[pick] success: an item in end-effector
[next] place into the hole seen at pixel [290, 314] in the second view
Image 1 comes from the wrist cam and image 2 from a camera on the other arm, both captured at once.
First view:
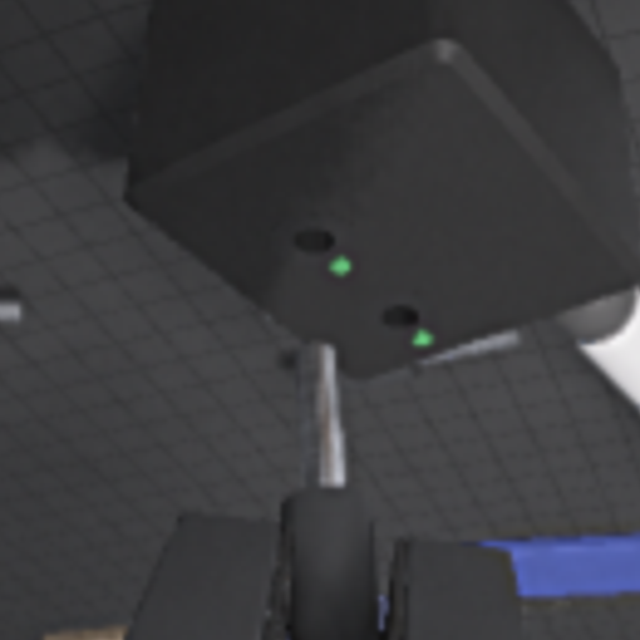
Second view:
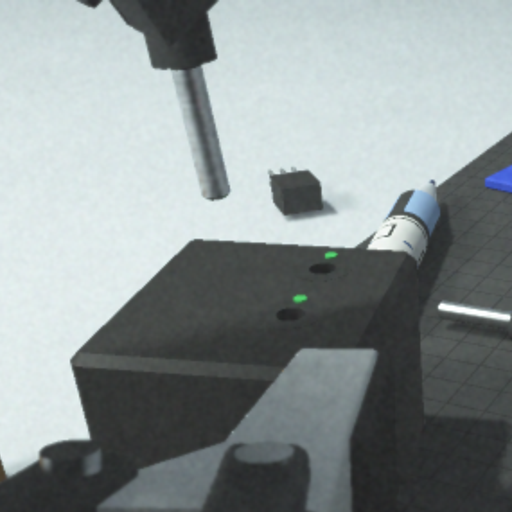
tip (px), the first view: (313, 349)
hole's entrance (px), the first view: (314, 241)
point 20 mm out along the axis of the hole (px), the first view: (309, 390)
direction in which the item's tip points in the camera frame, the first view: [-0.05, -0.92, 0.39]
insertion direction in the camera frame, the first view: [0.03, -0.93, 0.36]
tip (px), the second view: (217, 197)
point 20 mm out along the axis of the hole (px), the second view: (274, 189)
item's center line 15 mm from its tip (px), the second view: (190, 85)
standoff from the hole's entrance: 21.1 mm
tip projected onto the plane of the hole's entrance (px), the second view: (238, 333)
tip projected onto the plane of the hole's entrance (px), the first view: (318, 188)
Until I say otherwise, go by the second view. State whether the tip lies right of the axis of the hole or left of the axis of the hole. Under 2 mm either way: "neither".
left
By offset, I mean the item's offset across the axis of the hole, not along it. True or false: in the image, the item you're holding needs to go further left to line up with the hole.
False
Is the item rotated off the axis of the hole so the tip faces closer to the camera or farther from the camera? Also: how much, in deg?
closer, 3.2°
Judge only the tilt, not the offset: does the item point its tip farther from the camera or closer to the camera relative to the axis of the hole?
closer
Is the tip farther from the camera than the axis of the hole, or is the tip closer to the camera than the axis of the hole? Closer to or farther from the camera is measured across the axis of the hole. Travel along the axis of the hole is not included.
closer
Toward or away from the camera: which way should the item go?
Away from the camera
